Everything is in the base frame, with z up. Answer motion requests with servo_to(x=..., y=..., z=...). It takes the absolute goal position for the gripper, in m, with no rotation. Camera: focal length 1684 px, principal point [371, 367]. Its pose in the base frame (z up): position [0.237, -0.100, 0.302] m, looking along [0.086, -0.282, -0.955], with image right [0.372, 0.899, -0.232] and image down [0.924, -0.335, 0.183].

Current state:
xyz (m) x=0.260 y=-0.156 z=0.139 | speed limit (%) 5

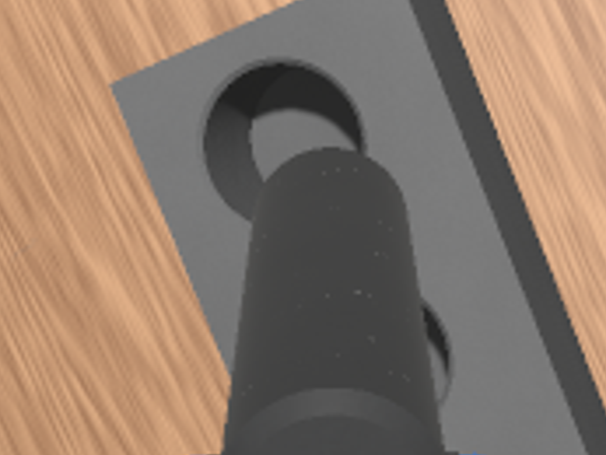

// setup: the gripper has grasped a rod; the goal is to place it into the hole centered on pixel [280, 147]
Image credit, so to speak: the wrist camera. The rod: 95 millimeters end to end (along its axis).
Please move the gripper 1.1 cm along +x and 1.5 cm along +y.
servo_to(x=0.271, y=-0.141, z=0.139)

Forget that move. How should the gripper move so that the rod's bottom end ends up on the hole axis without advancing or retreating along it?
servo_to(x=0.246, y=-0.167, z=0.139)
